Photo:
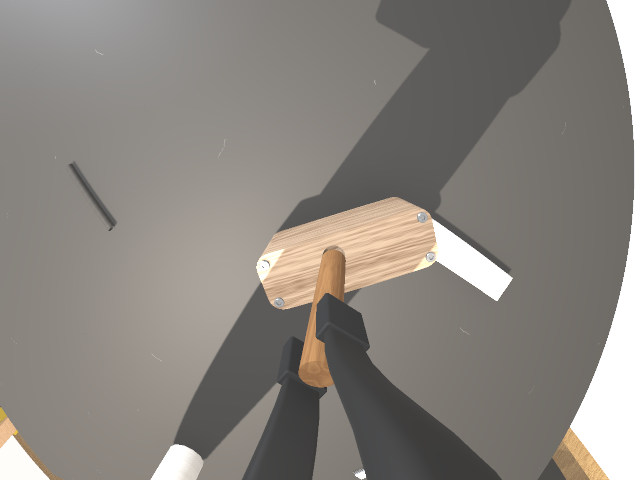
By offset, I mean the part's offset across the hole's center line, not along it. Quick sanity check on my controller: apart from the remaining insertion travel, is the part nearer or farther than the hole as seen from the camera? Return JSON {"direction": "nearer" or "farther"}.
{"direction": "nearer"}
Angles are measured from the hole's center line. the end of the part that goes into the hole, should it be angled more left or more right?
left
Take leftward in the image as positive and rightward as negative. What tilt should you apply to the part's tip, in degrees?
7°
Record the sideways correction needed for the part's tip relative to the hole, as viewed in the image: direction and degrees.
Left, 7°
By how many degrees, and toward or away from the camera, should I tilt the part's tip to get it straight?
8 degrees, away from the camera.
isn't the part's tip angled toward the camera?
yes
